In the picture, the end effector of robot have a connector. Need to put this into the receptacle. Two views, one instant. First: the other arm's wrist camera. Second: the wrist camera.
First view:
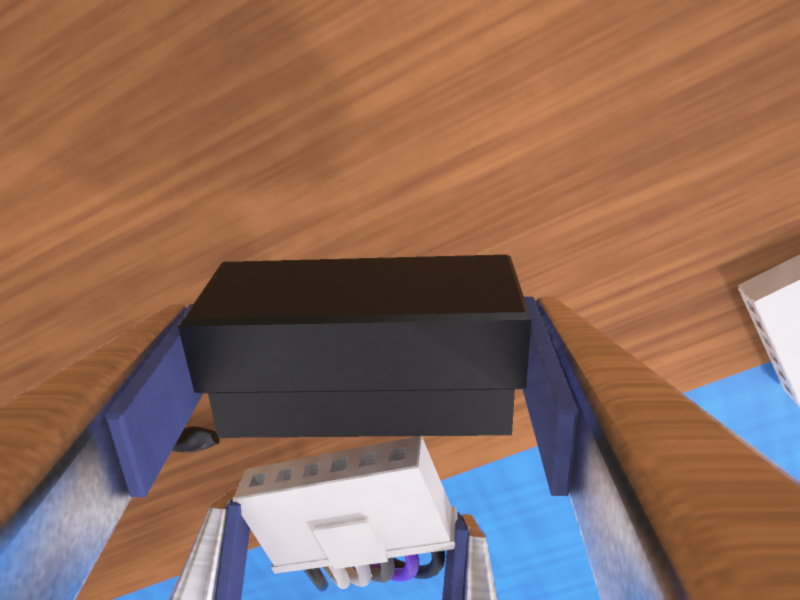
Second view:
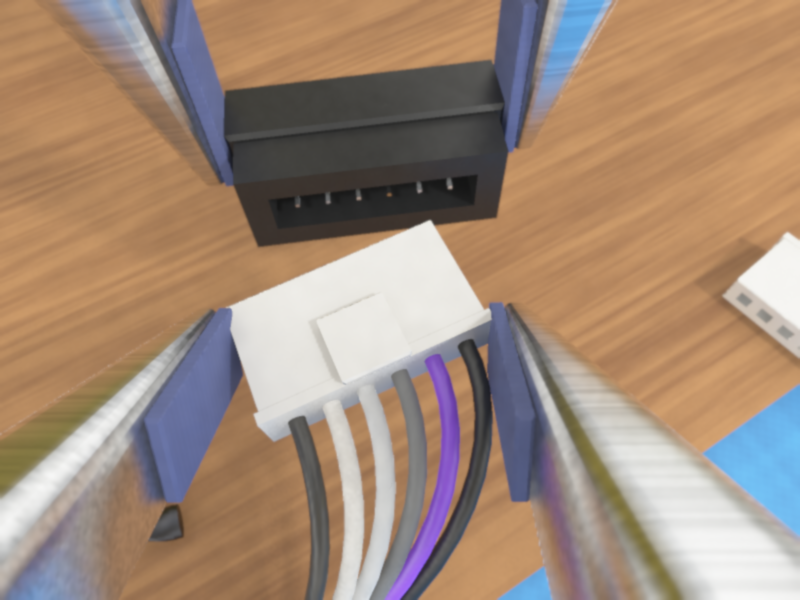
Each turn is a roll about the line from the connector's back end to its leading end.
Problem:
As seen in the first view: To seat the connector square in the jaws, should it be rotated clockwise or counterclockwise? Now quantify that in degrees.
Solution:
3 degrees counterclockwise
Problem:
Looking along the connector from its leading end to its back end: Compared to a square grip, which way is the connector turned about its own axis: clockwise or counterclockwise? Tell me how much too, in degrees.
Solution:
3 degrees clockwise
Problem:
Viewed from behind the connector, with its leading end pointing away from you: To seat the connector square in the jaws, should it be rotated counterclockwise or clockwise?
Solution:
Clockwise
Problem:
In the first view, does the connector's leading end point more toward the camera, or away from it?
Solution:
Toward
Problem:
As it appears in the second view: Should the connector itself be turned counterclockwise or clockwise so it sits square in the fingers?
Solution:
Clockwise
